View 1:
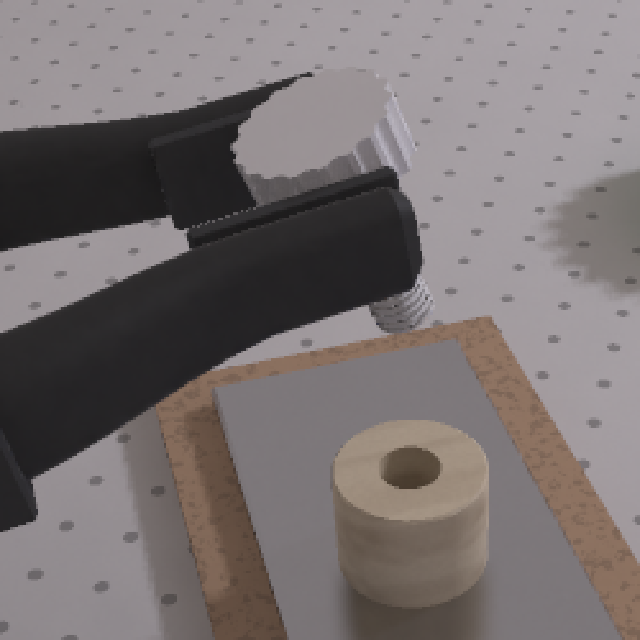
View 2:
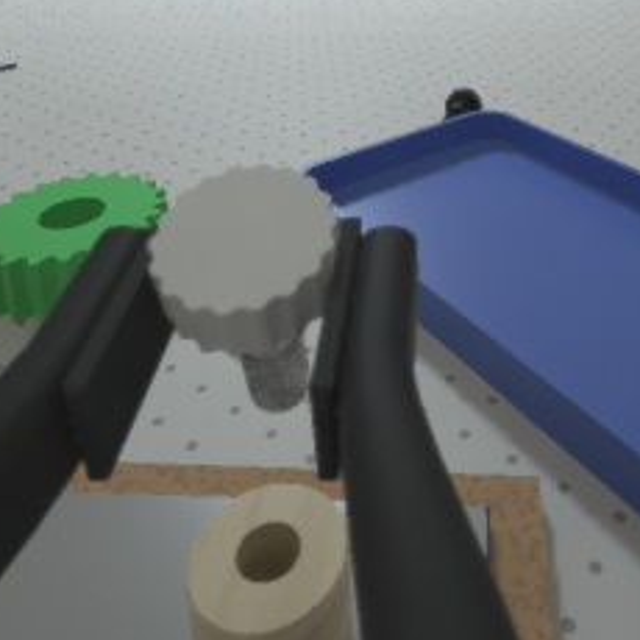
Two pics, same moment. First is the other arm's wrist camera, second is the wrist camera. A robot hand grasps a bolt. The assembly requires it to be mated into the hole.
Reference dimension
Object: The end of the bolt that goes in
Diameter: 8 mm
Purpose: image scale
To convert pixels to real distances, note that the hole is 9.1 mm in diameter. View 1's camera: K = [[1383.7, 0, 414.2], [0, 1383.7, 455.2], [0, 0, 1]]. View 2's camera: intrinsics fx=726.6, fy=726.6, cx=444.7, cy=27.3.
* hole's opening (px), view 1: x=409, y=467
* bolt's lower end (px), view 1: x=405, y=313
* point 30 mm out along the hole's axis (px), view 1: x=403, y=291
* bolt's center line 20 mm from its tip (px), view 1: x=345, y=192
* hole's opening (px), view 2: x=268, y=551
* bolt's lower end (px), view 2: x=280, y=383
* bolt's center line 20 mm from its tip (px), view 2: x=258, y=290
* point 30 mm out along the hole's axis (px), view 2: x=253, y=374
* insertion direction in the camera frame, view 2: [0.00, 0.96, 0.28]
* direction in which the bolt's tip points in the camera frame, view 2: [-0.01, 0.81, 0.58]
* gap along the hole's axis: 29.4 mm
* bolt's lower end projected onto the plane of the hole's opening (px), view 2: x=294, y=557
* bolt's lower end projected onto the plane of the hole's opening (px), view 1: x=412, y=485
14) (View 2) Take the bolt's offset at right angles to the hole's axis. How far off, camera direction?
2.0 mm too close to the camera.
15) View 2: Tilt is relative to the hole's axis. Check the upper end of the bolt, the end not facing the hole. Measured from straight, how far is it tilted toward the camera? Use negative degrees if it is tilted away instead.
19°
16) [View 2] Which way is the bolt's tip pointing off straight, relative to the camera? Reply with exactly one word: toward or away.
away
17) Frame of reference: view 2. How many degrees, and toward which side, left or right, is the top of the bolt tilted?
5 degrees, left
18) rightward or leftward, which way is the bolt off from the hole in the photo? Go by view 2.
rightward
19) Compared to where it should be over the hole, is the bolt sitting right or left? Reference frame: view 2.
right
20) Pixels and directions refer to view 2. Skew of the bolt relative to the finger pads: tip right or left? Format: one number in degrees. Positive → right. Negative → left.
0
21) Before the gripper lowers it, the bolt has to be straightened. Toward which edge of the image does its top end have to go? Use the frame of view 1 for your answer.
Right
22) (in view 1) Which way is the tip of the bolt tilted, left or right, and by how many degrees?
Right, 19 degrees
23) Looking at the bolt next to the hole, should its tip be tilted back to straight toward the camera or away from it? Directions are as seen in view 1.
Its tip should be tilted back toward the camera.
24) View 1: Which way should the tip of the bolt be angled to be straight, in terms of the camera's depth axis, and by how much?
Toward the camera, 7°
